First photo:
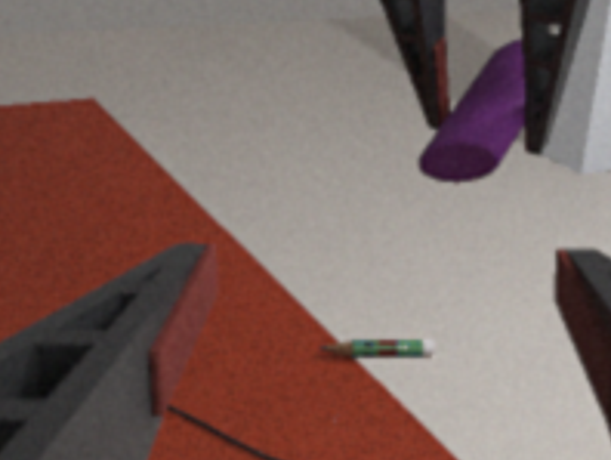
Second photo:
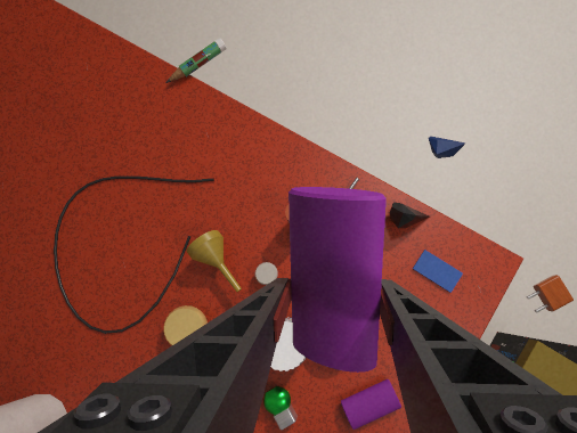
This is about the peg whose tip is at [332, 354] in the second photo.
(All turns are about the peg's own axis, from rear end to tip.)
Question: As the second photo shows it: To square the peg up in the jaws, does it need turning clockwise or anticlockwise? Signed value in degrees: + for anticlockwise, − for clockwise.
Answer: 30
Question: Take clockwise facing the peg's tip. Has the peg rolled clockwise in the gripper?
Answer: No
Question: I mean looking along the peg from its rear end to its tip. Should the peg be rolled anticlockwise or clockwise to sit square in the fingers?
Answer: Anticlockwise
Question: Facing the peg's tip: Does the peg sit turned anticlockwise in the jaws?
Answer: Yes
